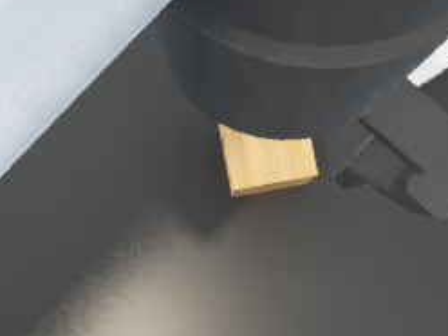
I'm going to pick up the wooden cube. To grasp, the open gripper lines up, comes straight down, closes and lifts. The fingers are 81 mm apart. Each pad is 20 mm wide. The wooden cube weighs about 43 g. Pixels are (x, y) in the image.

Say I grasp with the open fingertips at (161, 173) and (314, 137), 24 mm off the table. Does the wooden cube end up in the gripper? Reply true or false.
true
